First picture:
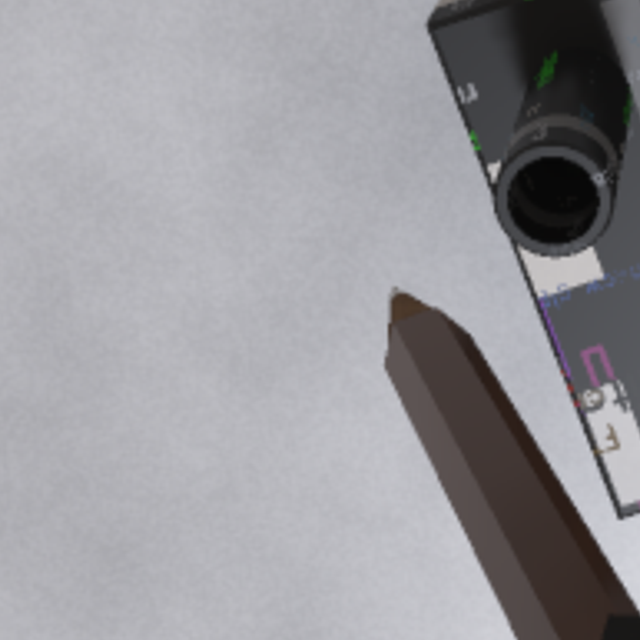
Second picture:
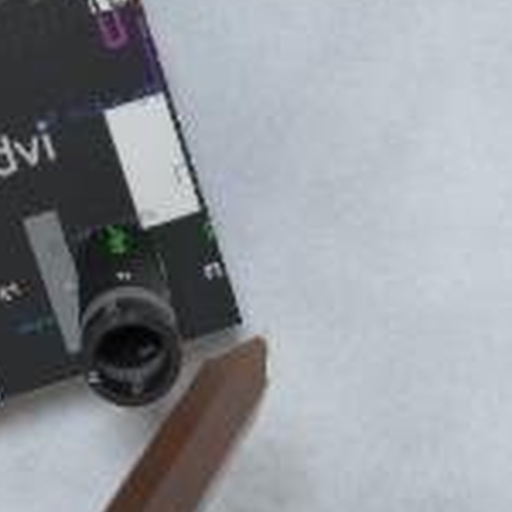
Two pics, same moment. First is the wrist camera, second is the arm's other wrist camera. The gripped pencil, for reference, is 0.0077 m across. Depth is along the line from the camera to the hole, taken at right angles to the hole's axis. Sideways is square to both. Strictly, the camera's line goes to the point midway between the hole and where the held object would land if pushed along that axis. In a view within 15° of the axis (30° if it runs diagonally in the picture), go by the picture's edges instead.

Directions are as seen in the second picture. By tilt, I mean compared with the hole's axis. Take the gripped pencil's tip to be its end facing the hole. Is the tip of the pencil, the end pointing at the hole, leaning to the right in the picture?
Yes
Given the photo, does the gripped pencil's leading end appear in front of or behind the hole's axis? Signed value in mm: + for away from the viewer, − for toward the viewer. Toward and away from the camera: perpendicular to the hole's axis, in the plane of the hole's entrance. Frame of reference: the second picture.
-2.5
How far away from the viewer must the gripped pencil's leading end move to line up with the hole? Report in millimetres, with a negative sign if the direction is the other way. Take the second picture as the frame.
2.5
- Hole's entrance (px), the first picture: (553, 200)
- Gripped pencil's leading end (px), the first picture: (394, 290)
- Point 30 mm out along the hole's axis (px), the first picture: (526, 304)
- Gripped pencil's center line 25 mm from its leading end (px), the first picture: (443, 379)
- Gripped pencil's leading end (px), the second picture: (264, 334)
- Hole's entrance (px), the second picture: (131, 360)
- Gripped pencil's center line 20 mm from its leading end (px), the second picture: (226, 396)
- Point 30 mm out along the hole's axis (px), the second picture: (144, 456)
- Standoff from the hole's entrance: 8.8 mm
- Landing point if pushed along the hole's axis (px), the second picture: (256, 310)
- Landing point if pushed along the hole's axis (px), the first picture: (407, 261)
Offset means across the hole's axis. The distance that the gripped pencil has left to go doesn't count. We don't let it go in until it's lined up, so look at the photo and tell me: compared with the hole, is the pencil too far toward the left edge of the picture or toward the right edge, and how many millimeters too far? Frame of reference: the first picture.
Toward the left edge, 11.0 mm
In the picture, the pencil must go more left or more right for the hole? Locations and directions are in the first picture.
More right
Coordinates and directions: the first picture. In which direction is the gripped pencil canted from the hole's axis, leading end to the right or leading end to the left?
Left
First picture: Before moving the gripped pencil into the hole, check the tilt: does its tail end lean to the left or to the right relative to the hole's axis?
Right
